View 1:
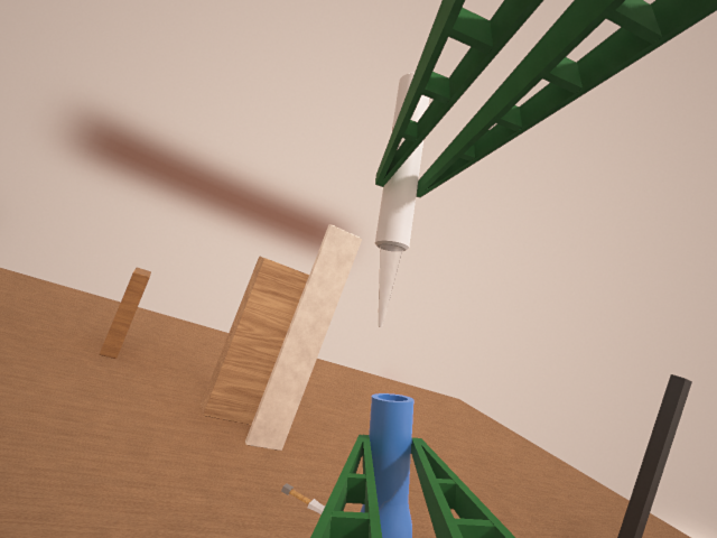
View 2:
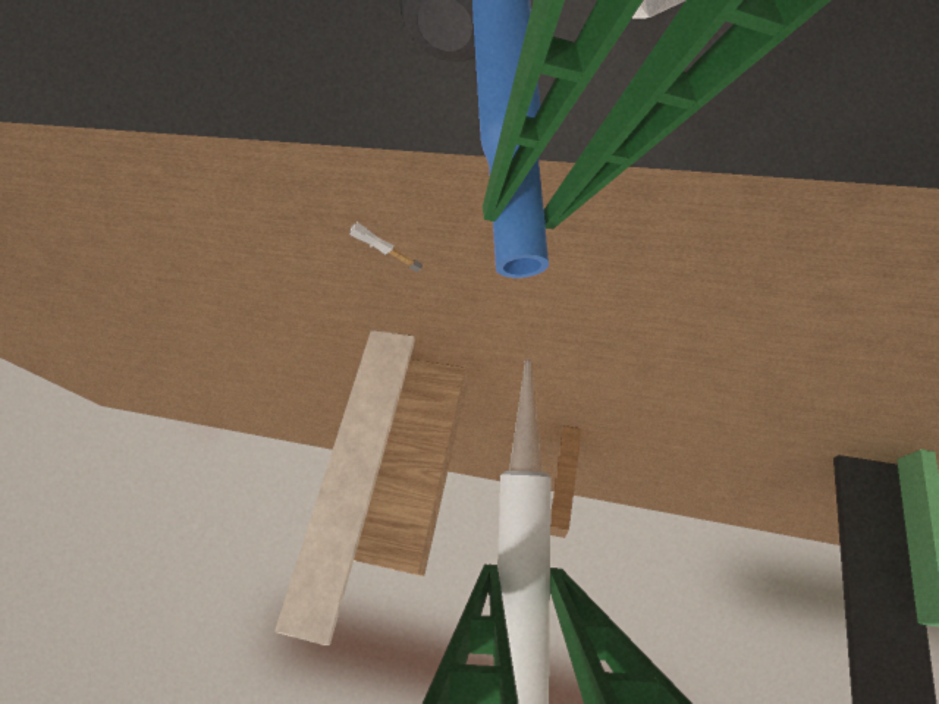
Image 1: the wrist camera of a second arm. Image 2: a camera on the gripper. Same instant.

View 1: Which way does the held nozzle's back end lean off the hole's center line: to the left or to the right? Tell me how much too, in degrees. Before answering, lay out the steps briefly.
Leading end at (380, 327)
50 mm back along its center line: (398, 198)
If it were straight, that would be at (388, 195)
The difference has a component of 9.8 px to the right
At about 2.61 px/mm, that's 9.8 / 2.61 = 3.8 mm
Its back end leans asin(3.8 / 50) = 4° that way, so its leading end points to the left
So: Right, 4°
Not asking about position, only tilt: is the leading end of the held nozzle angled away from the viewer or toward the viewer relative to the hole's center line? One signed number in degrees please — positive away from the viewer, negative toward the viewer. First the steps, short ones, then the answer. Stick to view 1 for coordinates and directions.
If it were straight, the held nozzle would be seen about 89° from end-on
It's seen about 92° from end-on
Its back end leans 92 - 89 = 3° away from the viewer, so its leading end points toward the viewer
So: -3
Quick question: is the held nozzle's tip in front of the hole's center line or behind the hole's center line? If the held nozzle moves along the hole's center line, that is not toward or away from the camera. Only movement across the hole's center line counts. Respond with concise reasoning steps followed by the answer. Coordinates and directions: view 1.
View 1: leading end at (380, 327), hole at (392, 397)
View 2: leading end at (528, 360), hole at (522, 266)
Let g be the gap along the axis, d the offset away from view 1's camera, and s the offset to the right in view 1
s ≈ -5.9 mm
In view 1 it looks 24.3 mm out along the axis: 0.98 g + 0.18 d = 24.3
In view 2 it looks -0.5 mm across the axis (right is positive): -0.54 d - 0.84 s = -0.5
Solving: g = 22.9 mm, d = 10.1 mm
So: Behind
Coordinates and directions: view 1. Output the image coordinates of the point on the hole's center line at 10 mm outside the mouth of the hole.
(394, 367)
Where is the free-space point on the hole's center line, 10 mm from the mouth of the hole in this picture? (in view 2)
(525, 301)
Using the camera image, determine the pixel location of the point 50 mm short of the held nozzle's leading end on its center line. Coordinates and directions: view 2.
(524, 552)
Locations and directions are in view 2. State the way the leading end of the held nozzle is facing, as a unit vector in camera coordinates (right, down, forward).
[0.05, -0.97, 0.25]
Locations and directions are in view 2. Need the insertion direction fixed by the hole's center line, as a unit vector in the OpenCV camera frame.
[-0.04, -0.96, 0.28]
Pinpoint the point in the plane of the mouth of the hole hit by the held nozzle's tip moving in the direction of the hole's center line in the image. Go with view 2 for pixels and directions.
(522, 284)
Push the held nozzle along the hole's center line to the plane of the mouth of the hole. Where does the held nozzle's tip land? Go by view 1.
(375, 390)
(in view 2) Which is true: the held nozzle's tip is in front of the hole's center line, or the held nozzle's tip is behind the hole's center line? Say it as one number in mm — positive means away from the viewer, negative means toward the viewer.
11.7
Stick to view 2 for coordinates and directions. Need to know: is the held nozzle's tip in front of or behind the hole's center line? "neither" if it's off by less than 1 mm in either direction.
Behind
